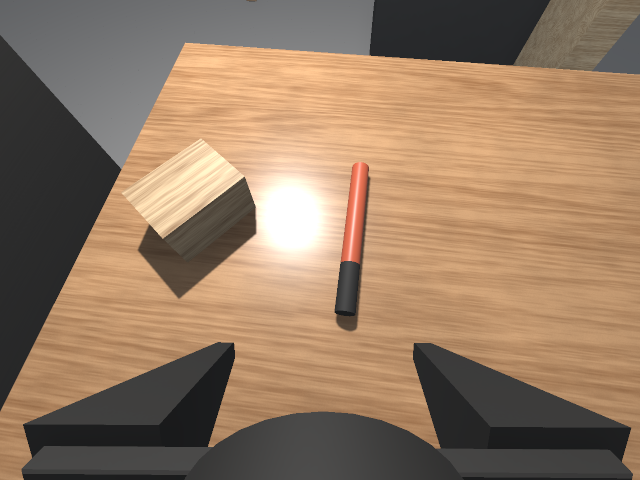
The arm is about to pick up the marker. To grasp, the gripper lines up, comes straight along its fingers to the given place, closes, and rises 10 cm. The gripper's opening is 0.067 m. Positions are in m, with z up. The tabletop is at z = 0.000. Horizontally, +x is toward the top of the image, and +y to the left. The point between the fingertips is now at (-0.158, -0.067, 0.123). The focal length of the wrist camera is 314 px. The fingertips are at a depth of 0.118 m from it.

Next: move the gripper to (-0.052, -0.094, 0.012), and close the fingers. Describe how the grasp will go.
It's held firmly, and lifts cleanly.

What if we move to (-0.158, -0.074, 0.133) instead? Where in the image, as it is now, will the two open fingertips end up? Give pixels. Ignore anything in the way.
(248, 346) and (440, 346)

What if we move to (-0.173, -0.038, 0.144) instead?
(114, 395) and (340, 396)
